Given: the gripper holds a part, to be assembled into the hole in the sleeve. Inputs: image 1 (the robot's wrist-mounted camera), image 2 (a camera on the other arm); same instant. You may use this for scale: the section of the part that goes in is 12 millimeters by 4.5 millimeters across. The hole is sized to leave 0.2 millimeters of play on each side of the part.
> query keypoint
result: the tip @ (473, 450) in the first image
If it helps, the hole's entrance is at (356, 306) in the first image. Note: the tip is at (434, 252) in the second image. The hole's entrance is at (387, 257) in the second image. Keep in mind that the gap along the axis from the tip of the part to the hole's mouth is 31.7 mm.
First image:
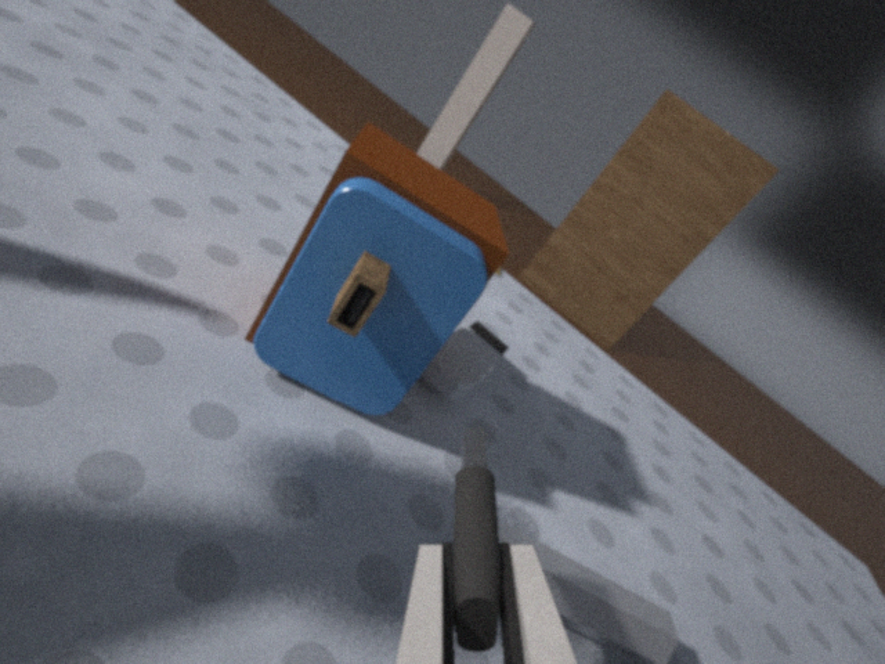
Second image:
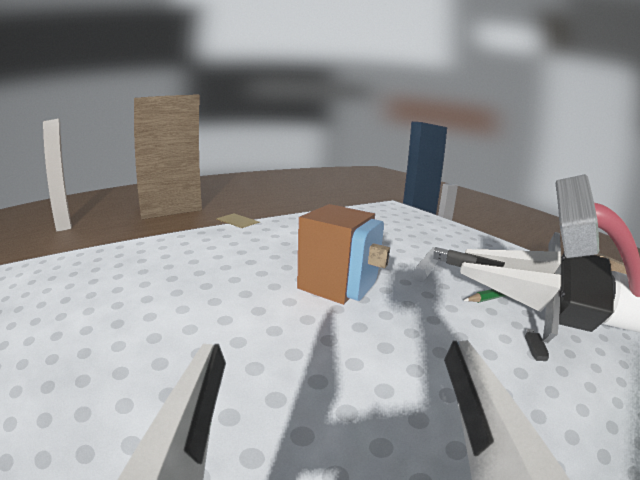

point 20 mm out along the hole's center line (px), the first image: (342, 351)
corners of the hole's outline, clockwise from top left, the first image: (359, 281), (377, 292), (352, 330), (335, 320)
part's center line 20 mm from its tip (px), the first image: (474, 531)
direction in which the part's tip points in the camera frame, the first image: [0.04, -0.48, 0.88]
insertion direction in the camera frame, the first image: [0.00, -0.50, 0.87]
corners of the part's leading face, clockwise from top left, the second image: (435, 246), (434, 254), (433, 259), (433, 250)
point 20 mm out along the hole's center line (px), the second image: (412, 264)
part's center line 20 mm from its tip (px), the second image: (456, 258)
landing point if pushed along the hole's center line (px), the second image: (398, 244)
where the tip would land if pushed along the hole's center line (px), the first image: (466, 363)
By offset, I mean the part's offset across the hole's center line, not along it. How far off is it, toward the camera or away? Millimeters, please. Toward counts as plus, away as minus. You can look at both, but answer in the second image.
-28.4 mm
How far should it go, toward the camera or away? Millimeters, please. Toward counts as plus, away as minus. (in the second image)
+28.4 mm
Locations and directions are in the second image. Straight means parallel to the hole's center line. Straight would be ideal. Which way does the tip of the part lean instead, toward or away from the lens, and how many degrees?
Away from the lens, 2°
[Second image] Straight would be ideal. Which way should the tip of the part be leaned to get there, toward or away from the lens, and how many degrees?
Toward the lens, 2°
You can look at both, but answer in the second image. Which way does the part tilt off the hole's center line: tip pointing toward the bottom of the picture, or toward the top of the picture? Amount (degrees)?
1 degree up
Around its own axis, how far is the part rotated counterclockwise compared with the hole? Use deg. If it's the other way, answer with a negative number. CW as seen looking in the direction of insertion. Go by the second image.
+33
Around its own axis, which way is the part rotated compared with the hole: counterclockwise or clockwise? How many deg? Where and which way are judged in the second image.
33 degrees counterclockwise
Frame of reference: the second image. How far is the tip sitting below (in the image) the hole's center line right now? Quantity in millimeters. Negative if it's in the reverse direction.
-13.0
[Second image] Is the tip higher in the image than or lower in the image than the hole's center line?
higher
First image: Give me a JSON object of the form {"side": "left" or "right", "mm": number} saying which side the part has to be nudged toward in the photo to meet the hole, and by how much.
{"side": "left", "mm": 28.3}
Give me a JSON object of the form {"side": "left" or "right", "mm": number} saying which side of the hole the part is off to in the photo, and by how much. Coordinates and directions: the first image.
{"side": "right", "mm": 28.3}
